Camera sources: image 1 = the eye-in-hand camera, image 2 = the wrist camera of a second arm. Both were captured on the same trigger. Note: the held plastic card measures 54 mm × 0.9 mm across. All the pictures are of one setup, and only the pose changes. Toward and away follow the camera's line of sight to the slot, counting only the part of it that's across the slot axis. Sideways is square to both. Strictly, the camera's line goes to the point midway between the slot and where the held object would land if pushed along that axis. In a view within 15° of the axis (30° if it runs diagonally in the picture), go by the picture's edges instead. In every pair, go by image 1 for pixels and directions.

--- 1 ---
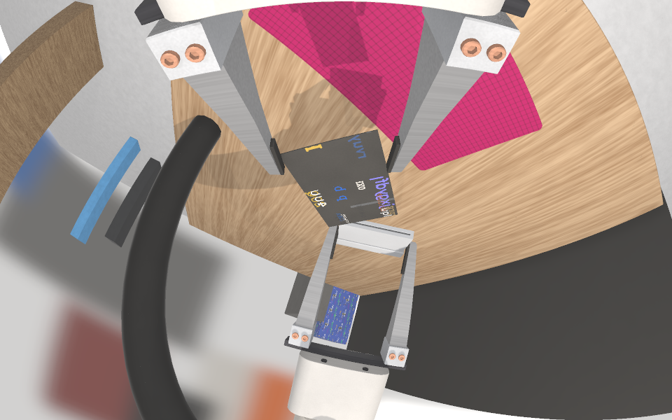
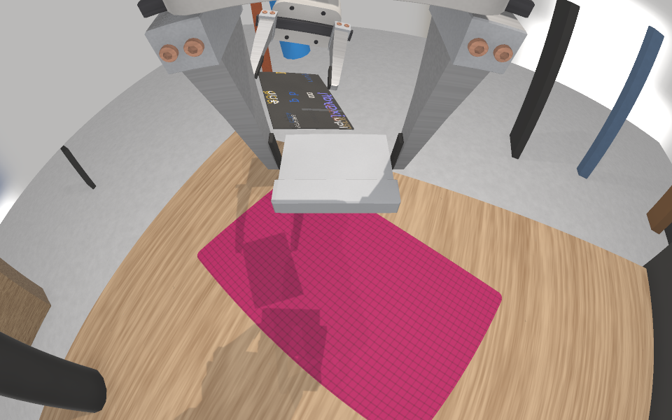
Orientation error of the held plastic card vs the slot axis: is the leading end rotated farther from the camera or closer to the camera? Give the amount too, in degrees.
0°
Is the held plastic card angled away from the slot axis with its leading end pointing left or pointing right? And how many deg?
19° right
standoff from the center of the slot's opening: 8.6 mm

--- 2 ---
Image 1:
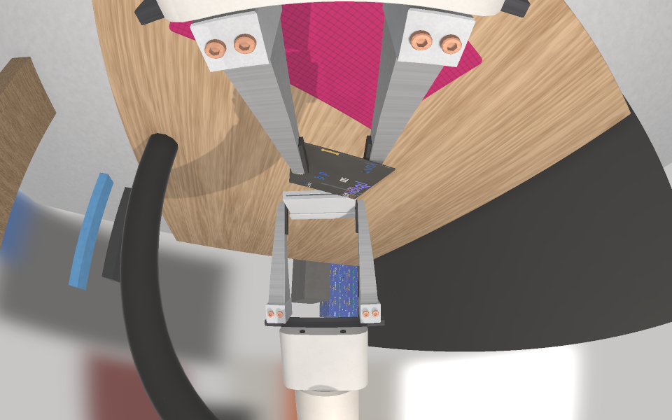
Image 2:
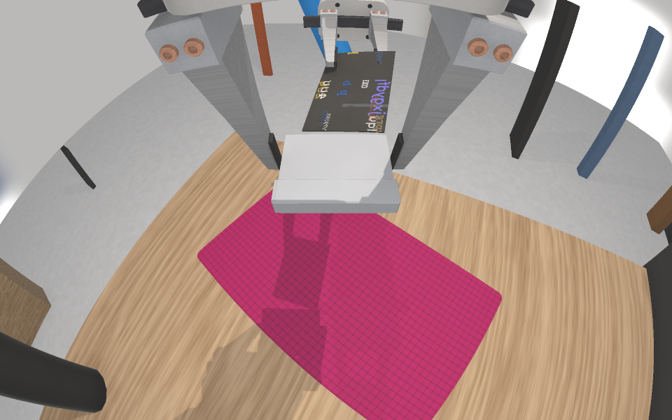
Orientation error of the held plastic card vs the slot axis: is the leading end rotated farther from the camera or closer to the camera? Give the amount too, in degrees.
14° farther
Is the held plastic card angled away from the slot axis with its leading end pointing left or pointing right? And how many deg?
9° left
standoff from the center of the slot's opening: 6.8 mm

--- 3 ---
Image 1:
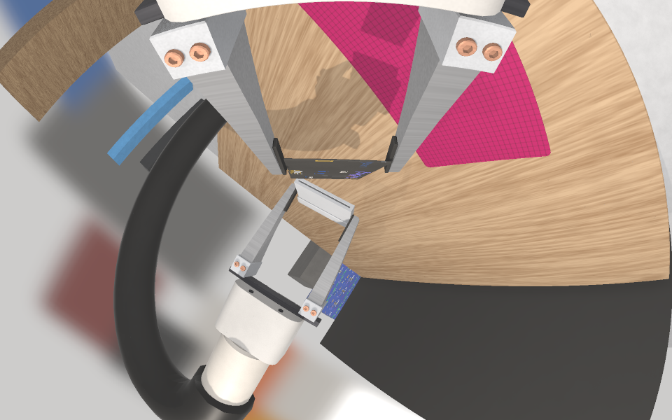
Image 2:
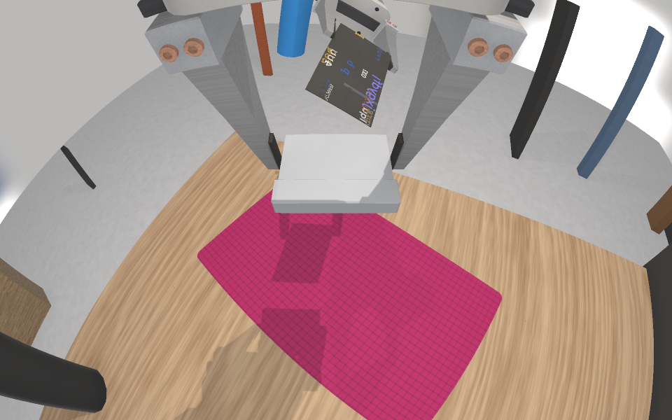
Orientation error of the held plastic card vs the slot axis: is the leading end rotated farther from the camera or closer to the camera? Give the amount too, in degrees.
21° farther
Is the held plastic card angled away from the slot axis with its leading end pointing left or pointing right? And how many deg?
5° left
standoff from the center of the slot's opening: 31.8 mm

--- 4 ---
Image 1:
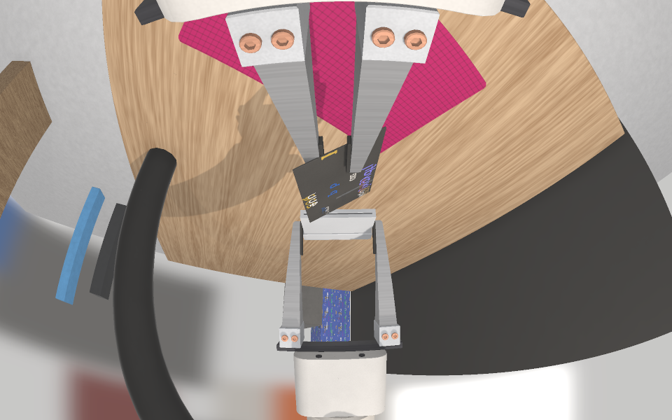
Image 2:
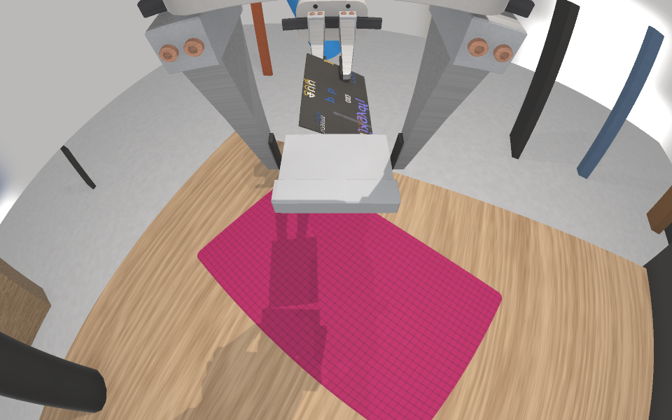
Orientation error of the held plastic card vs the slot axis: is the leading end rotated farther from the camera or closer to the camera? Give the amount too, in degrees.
5° farther
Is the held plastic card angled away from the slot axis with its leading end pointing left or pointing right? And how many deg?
1° right
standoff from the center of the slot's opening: 3.9 mm
